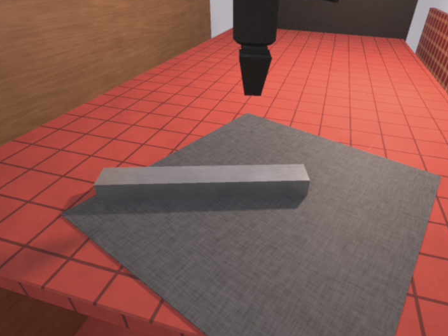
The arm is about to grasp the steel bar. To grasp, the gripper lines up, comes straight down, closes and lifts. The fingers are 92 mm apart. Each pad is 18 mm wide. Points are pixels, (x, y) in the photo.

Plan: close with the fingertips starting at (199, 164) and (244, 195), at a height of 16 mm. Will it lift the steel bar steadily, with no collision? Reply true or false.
false
